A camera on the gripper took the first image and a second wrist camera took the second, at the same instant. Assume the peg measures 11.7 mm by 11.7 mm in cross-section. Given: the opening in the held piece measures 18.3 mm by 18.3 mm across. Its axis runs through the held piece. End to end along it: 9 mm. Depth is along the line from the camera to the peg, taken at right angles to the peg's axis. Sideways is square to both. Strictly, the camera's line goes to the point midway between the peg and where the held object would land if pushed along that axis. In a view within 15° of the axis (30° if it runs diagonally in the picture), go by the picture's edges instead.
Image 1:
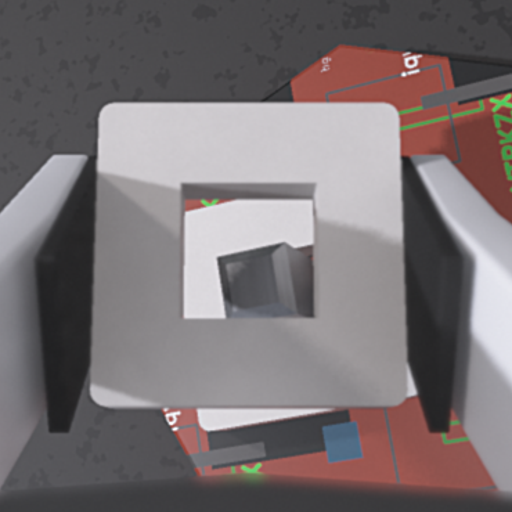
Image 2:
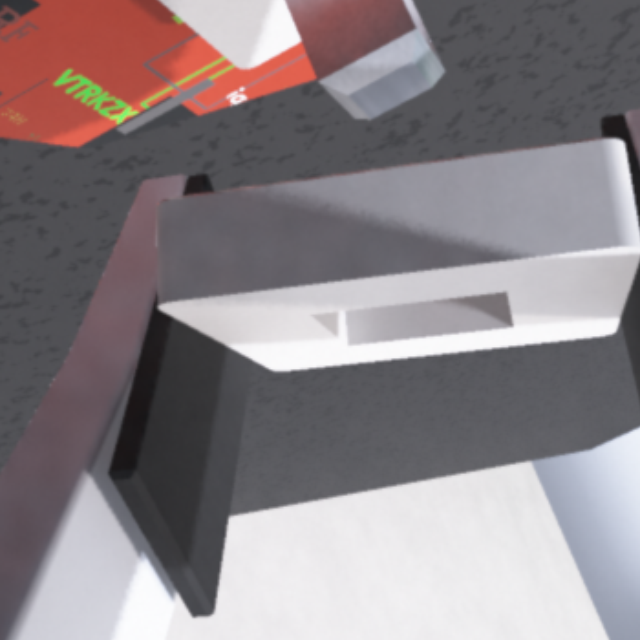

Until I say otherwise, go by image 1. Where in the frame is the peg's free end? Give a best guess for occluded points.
[252, 283]
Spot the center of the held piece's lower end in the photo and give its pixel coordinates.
[249, 262]
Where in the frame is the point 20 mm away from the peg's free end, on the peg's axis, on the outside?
[211, 264]
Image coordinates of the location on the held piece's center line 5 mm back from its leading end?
[249, 255]
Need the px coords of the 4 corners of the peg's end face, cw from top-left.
[225, 264], [271, 254], [279, 302], [233, 311]
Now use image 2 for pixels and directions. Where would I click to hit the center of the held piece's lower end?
[410, 232]
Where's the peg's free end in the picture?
[390, 91]
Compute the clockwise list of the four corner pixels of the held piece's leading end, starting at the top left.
[148, 199], [625, 132], [602, 256], [271, 296]
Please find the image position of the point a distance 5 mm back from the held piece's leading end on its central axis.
[415, 279]
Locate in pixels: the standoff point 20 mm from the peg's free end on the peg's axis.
[463, 253]
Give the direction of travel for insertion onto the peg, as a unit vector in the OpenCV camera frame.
[-0.35, -0.86, 0.37]
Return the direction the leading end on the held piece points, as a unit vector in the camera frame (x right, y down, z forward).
[-0.08, -0.95, 0.31]
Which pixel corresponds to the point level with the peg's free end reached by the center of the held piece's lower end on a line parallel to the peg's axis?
[357, 109]
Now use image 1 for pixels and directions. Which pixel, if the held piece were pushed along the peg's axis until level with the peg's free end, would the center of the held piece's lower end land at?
[277, 277]
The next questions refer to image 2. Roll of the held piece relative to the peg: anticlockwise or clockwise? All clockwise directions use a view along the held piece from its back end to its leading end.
clockwise
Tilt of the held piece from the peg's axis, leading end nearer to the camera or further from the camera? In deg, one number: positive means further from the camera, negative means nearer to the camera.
-1
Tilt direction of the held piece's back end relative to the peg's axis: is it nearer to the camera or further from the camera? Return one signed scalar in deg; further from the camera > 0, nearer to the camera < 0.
1
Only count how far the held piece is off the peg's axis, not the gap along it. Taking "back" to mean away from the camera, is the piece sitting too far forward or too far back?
too far back
